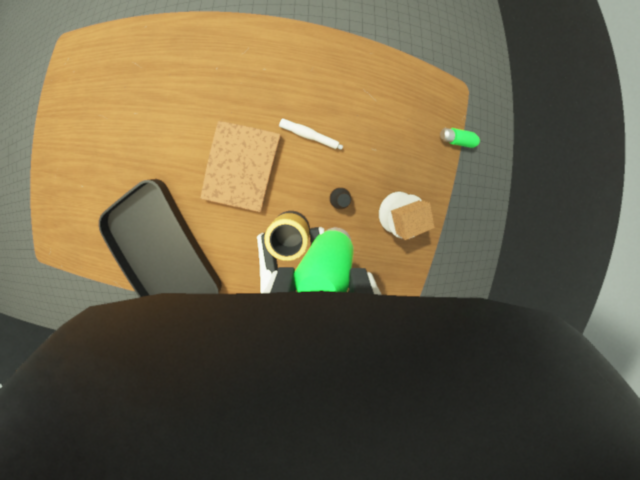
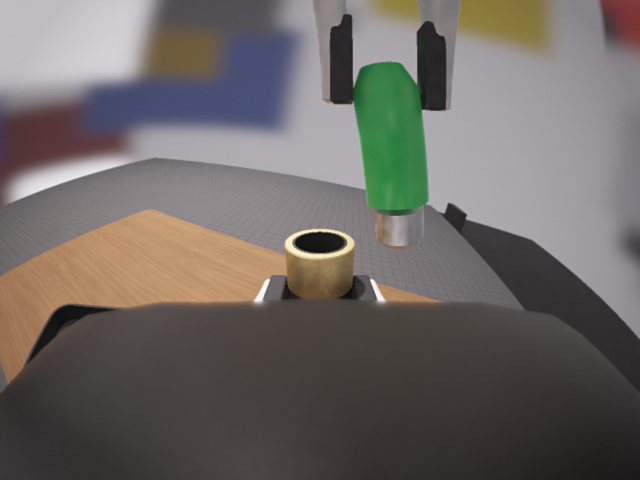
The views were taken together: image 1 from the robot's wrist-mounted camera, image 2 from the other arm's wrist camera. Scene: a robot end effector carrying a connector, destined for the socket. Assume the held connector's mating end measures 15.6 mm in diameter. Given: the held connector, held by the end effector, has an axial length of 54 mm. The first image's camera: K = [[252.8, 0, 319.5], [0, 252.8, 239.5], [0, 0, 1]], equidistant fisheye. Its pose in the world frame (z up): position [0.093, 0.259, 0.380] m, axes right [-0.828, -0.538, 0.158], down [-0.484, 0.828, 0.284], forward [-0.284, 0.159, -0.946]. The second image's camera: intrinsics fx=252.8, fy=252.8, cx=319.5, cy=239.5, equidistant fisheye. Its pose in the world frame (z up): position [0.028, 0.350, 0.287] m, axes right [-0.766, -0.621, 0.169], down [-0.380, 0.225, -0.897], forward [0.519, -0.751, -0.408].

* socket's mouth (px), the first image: (285,240)
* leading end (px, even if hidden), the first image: (336,241)
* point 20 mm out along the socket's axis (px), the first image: (279,254)
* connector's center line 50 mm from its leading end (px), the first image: (319,287)
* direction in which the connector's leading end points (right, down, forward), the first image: [0.17, -0.30, 0.94]
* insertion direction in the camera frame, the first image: [0.01, -0.30, 0.95]
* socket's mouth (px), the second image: (319,241)
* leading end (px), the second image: (400,241)
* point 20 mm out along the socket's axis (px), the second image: (319,180)
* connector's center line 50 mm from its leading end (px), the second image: (383,80)
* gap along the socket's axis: 0.0010 m
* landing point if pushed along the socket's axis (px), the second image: (399,244)
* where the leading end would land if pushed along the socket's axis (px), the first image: (336,240)

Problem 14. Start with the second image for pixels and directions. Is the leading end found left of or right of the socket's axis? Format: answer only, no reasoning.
right

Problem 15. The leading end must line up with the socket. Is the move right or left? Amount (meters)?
left, 0.0261 m

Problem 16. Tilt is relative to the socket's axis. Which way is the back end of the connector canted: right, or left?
It's canted left.

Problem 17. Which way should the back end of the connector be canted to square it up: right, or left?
It should be canted right.
